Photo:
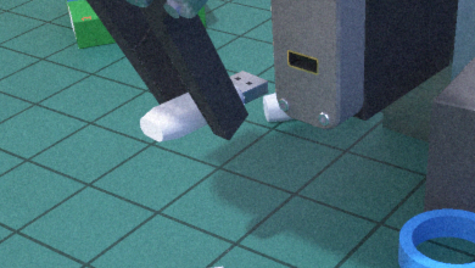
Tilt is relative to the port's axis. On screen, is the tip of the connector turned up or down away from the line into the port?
down

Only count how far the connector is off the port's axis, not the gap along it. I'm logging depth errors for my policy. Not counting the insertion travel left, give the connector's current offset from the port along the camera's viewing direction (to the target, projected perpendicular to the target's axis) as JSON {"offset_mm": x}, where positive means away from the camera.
{"offset_mm": 7.4}

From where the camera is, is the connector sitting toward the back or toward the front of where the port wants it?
back

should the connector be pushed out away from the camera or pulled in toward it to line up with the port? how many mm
pulled in toward the camera, 7.4 mm
